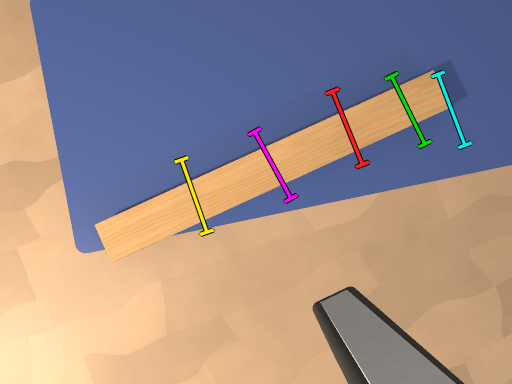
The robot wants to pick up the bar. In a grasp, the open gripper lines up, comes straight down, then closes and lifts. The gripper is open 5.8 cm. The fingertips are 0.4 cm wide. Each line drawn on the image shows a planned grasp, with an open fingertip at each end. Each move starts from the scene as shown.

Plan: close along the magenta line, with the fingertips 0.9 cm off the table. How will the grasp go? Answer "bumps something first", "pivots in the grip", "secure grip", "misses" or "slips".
secure grip

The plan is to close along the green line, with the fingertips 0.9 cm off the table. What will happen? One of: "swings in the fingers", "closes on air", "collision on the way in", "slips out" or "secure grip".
secure grip

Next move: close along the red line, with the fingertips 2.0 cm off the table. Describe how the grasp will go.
The fingers miss it, and close on air.
